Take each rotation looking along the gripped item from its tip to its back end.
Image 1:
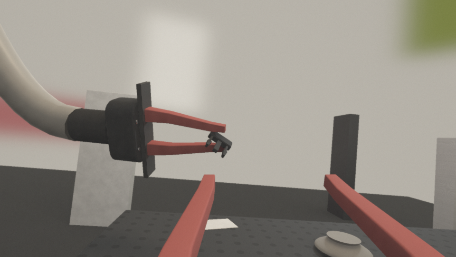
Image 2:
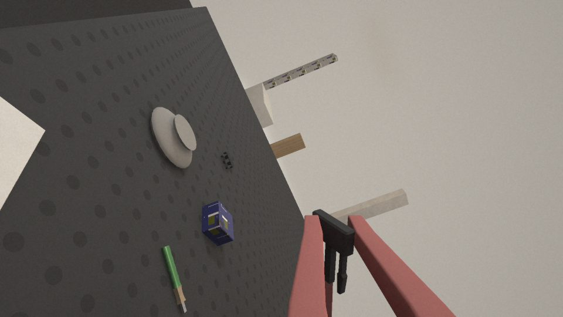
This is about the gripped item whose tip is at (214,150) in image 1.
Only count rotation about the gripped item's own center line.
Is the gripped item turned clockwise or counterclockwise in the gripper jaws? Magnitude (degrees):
clockwise, 30.7 degrees

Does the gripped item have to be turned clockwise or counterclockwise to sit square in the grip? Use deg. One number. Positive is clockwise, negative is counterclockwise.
-30.7
